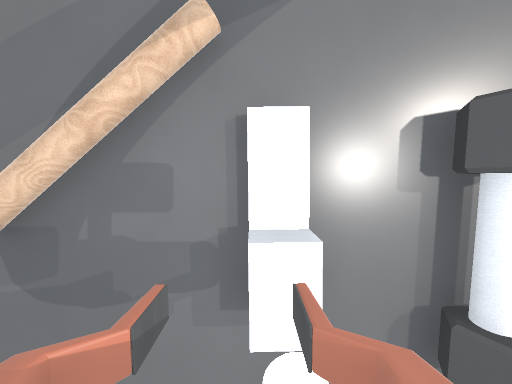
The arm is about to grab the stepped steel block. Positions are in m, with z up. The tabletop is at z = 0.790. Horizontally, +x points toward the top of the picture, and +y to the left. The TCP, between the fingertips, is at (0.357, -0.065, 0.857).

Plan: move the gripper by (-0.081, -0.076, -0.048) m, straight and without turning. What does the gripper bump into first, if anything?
The stepped steel block

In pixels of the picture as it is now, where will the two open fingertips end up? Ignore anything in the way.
(308, 374) and (388, 373)

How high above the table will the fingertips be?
0.019 m

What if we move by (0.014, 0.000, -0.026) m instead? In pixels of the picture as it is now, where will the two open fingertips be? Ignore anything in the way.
(185, 251) and (284, 250)

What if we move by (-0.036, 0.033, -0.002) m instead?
(101, 372) and (220, 370)

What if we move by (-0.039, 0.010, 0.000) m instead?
(149, 382) and (270, 380)

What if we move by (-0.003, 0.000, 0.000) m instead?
(168, 308) and (292, 307)
